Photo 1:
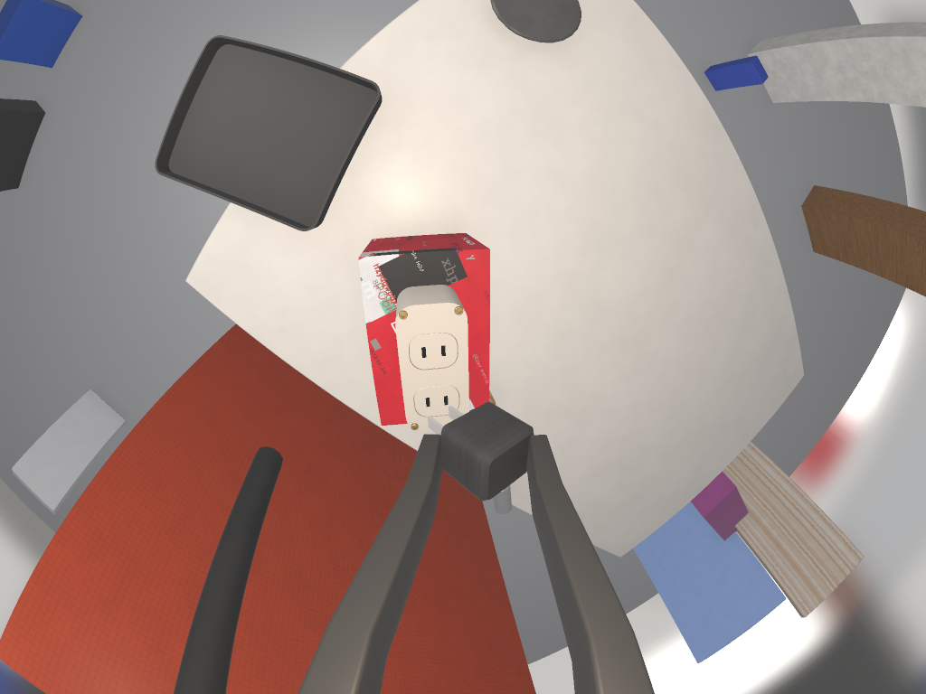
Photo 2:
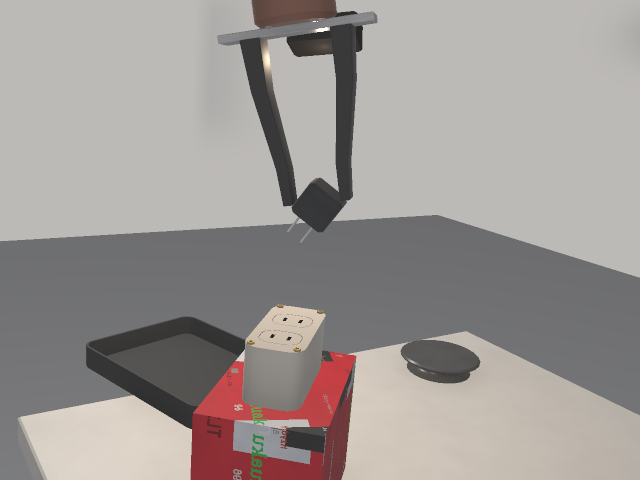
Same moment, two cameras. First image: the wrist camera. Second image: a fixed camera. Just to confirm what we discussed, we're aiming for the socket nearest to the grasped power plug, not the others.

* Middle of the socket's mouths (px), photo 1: (433, 351)
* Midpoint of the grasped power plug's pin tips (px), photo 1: (439, 416)
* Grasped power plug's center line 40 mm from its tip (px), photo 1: (499, 459)
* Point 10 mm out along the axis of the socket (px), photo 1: (434, 358)
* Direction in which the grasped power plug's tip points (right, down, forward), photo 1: [-0.66, -0.33, 0.67]
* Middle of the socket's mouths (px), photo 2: (292, 320)
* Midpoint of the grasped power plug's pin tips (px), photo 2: (294, 236)
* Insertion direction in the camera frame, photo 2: [-0.08, 0.97, 0.25]
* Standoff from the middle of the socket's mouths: 69.3 mm
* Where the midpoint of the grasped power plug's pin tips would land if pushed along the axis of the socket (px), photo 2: (288, 320)
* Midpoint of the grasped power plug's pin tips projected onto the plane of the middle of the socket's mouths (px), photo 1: (429, 354)
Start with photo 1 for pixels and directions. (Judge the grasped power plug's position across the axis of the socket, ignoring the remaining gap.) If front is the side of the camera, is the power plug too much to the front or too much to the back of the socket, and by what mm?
Too much to the back, 1.8 mm.
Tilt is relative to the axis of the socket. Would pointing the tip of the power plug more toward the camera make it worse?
Yes
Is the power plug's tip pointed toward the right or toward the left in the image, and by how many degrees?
Toward the left, 32°
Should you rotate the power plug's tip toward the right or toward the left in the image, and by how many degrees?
Toward the right, 32°
